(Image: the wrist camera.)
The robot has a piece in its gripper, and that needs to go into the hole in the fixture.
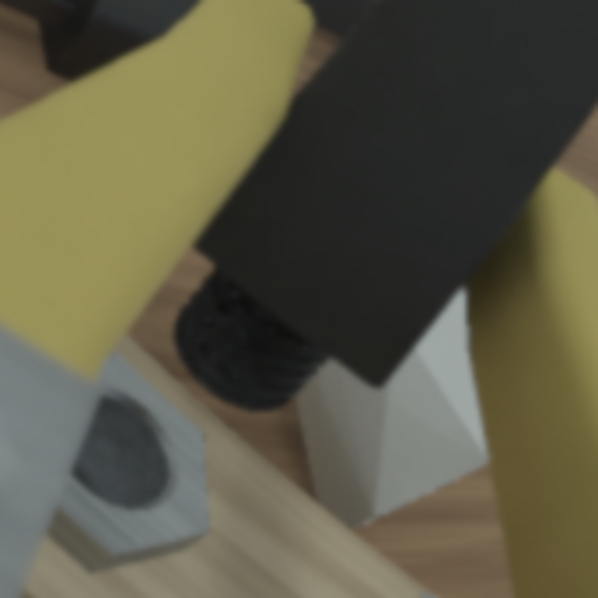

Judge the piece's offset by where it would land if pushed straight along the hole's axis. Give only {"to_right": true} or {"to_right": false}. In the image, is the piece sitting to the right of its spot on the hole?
{"to_right": true}
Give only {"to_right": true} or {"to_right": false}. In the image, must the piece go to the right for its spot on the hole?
{"to_right": false}
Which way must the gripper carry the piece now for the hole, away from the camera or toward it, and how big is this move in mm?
Away from the camera, 1.4 mm.
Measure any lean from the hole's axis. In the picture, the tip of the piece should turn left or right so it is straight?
left
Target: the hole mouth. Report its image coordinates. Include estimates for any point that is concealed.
(115, 445)
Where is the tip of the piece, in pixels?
(232, 358)
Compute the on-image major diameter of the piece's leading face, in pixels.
133 px
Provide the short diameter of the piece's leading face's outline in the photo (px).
80 px
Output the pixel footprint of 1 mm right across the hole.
8.2
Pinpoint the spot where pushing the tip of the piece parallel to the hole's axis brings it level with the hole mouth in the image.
(119, 460)
